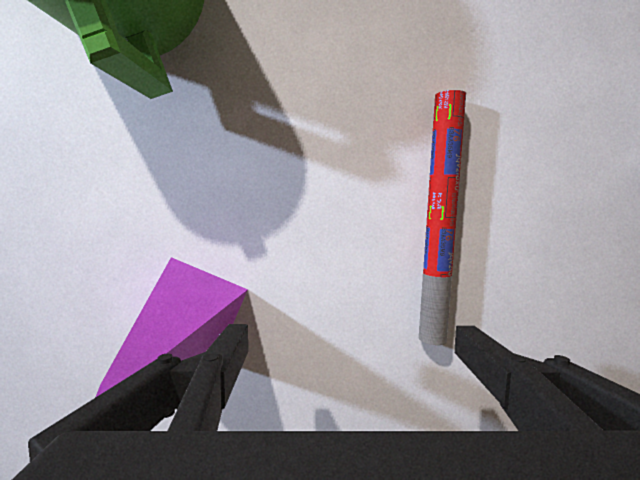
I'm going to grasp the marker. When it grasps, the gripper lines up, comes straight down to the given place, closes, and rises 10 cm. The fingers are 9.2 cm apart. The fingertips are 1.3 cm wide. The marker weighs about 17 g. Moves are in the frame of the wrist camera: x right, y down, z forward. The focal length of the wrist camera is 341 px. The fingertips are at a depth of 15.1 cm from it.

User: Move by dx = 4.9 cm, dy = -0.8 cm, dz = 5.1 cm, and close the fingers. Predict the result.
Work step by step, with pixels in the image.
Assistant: Open fingertips: [349, 300] and [502, 301]
Their height above the table: 0.6 cm
Way in: clear.
The fingers overlap it by 1.0 cm from their tips.
Width at the pads: 1.6 cm
Once gripped, the pads press on it head-on.
Weight: about 17 g
Center of mass: [441, 223], 4.6 cm horizontally from the middle of where it's gripped
The pads can hold that.
Answer: It's held firmly, and lifts cleanly.

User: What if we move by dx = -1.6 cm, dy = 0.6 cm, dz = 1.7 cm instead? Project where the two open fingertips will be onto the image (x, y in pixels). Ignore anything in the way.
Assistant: [223, 339] and [409, 340]
